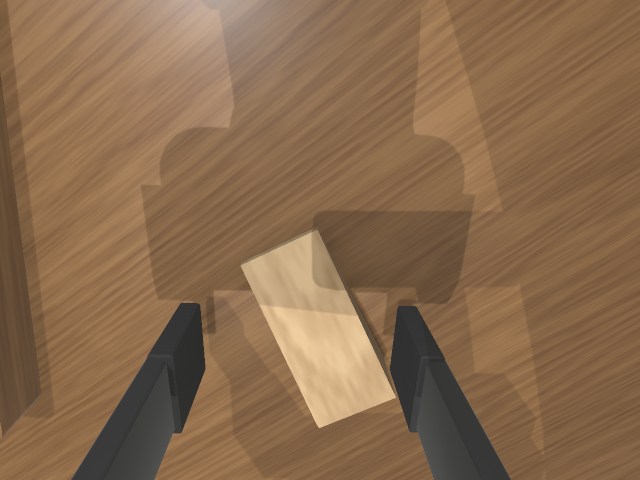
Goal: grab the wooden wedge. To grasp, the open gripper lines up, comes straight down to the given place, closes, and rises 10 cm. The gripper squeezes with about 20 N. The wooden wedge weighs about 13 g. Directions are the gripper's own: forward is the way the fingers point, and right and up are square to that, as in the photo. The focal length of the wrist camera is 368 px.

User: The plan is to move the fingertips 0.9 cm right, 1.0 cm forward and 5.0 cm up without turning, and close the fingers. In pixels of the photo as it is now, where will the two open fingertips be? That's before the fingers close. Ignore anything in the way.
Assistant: (230, 178) and (431, 184)

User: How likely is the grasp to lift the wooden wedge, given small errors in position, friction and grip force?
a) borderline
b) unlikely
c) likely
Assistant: b
